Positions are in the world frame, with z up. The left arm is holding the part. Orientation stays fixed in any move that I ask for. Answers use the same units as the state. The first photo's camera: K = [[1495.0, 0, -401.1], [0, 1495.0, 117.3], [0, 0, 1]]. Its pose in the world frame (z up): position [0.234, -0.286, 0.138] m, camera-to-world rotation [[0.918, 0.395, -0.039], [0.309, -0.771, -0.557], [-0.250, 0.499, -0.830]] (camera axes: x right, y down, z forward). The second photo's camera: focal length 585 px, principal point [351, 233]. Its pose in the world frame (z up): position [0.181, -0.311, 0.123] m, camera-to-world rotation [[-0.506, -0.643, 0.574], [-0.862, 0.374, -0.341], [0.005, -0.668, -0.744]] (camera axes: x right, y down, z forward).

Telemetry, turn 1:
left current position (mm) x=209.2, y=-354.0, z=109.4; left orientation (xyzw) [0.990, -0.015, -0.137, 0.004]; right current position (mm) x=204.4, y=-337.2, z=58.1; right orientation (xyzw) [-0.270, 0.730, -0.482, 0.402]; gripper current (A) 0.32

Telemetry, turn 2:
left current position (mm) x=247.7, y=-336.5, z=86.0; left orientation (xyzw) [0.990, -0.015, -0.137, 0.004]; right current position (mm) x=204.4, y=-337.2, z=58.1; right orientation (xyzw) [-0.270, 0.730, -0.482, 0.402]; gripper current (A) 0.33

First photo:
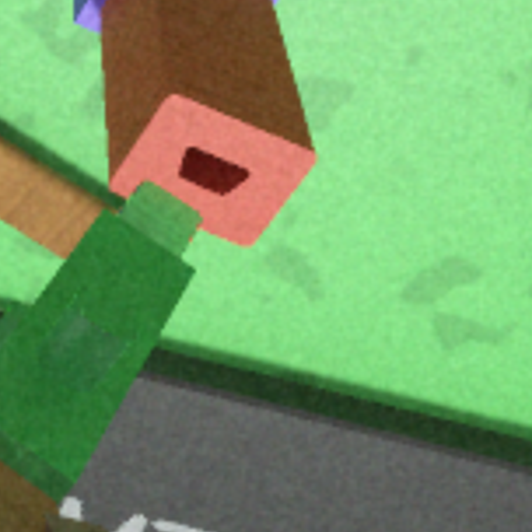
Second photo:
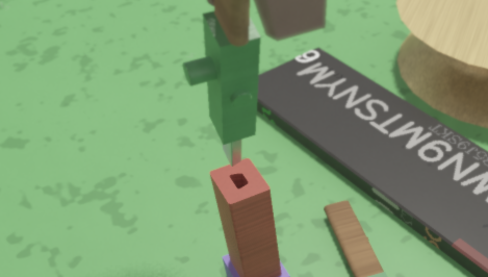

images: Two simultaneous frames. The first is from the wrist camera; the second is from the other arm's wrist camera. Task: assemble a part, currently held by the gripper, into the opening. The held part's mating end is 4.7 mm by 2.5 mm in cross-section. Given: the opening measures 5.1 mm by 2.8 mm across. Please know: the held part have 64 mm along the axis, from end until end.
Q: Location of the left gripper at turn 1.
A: x=209.2, y=-354.0, z=109.4
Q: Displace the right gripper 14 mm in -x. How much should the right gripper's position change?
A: x=-14.0, y=0.0, z=0.0
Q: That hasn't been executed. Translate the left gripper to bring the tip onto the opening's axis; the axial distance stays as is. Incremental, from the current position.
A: x=5.4, y=-2.0, z=0.0
